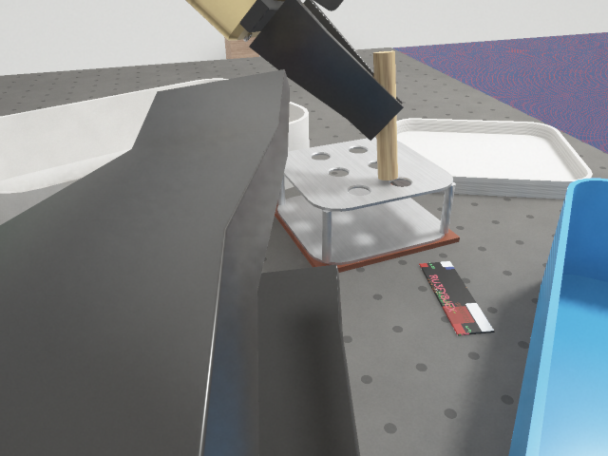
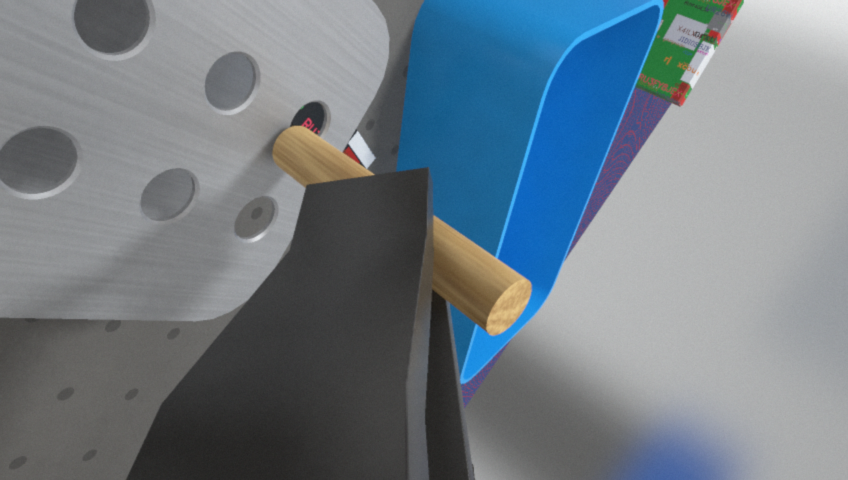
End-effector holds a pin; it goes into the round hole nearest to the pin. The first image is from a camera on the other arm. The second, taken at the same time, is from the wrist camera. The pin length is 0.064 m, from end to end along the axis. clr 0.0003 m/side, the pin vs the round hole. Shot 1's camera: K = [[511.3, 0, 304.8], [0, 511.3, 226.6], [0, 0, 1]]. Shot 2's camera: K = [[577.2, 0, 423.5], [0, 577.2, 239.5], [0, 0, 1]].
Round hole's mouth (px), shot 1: (400, 181)
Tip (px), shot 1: (388, 177)
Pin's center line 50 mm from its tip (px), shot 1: (384, 81)
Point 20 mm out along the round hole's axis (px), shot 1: (403, 146)
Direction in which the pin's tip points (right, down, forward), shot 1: [0.09, 0.92, 0.37]
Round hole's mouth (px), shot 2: (310, 126)
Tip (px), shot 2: (294, 148)
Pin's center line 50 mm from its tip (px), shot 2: (449, 263)
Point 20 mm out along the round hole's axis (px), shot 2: (373, 166)
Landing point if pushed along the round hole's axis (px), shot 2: (287, 144)
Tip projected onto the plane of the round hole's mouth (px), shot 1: (387, 181)

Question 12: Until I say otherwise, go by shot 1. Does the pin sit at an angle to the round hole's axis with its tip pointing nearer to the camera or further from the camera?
Nearer

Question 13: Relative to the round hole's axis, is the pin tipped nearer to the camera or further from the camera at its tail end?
Further

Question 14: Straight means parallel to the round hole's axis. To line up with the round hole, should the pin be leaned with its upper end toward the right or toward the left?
Its upper end should be leaned toward the right.

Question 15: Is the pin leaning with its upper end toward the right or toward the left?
Its upper end is leaning toward the left.
